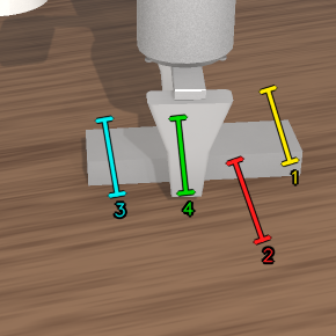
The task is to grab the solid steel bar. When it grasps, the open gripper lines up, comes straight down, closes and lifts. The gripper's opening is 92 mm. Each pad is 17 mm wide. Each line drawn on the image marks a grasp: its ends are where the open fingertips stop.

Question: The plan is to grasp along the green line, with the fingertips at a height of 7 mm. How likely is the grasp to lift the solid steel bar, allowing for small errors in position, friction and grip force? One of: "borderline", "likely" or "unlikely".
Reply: likely
